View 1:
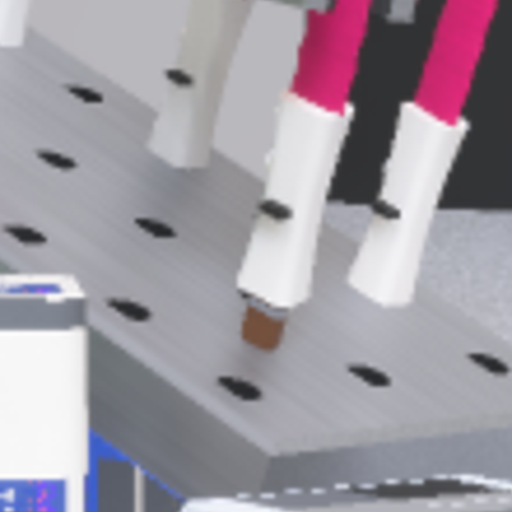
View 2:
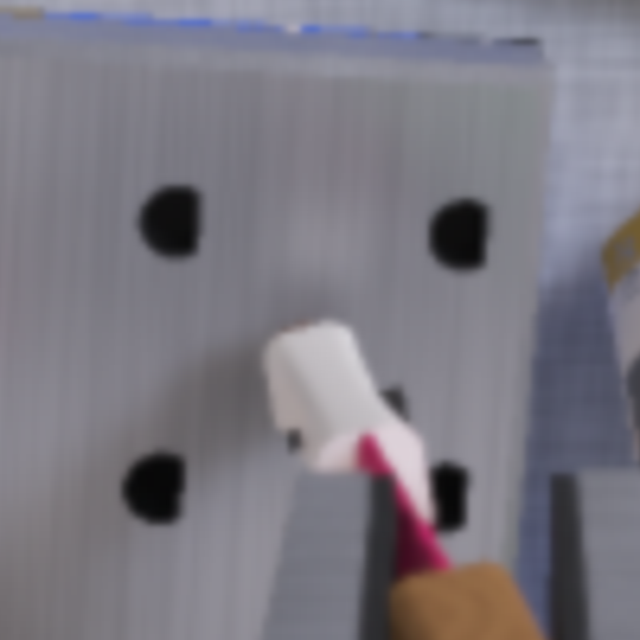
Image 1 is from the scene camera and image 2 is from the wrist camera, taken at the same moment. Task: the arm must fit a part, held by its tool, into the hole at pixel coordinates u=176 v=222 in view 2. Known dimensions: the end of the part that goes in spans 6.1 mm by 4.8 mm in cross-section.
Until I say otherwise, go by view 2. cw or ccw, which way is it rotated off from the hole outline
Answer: ccw
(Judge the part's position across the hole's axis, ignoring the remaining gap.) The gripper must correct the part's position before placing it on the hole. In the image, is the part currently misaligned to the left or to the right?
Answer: To the right
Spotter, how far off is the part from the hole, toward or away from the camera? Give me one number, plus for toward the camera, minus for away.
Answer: -12 mm
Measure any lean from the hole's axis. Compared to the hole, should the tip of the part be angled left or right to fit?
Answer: Right.
